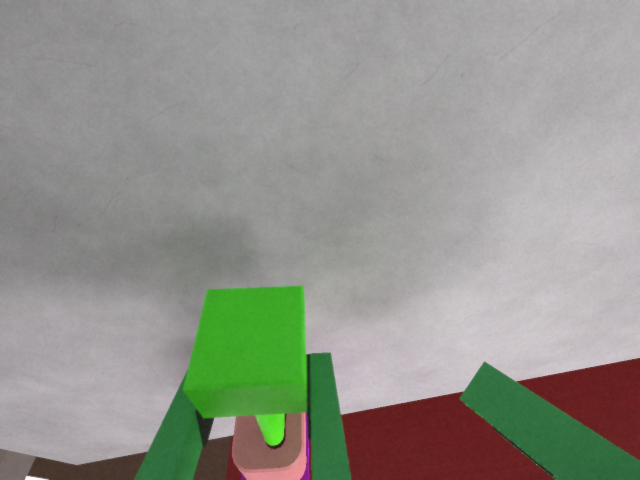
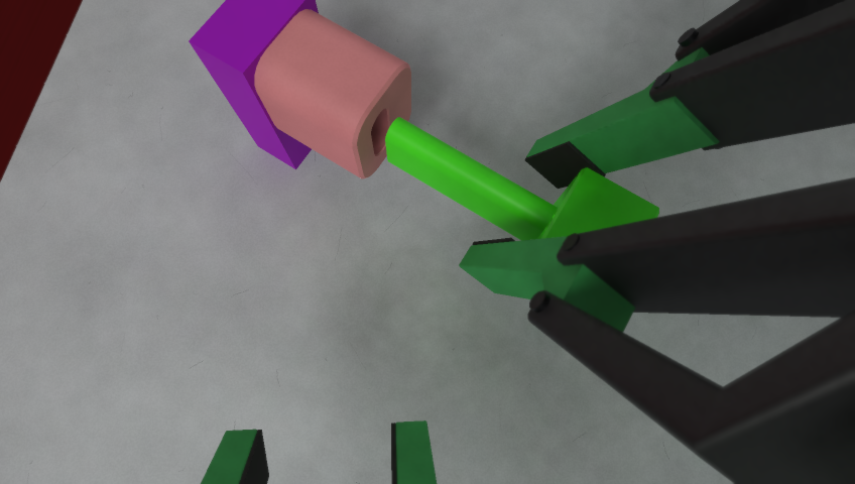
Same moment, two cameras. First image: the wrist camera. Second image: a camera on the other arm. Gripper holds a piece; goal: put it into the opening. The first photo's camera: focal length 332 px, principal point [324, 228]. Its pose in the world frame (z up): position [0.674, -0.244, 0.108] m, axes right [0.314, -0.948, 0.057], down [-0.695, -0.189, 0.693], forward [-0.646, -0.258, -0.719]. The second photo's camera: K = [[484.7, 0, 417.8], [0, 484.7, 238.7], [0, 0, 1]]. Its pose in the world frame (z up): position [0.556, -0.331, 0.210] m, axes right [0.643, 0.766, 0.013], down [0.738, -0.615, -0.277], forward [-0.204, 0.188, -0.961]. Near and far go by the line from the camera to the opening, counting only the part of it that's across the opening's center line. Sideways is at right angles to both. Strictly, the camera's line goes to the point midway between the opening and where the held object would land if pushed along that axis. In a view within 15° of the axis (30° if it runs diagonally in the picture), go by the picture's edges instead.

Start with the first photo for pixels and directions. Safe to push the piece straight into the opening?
Yes. It's lined up and straight, so guide it straight in.
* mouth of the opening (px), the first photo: [275, 420]
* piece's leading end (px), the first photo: [274, 416]
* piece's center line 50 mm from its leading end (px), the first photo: [263, 377]
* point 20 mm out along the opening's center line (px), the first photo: [272, 406]
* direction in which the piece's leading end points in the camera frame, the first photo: [-0.01, 0.72, 0.70]
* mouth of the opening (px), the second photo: [381, 133]
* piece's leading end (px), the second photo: [394, 140]
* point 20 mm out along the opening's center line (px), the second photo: [428, 160]
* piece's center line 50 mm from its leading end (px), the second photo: [514, 210]
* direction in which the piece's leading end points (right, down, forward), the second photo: [-0.84, -0.52, 0.14]
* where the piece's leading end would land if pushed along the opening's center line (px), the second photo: [381, 133]
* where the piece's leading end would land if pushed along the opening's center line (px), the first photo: [275, 420]
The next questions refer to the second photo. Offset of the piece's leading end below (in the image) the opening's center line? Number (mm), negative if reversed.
-0.1
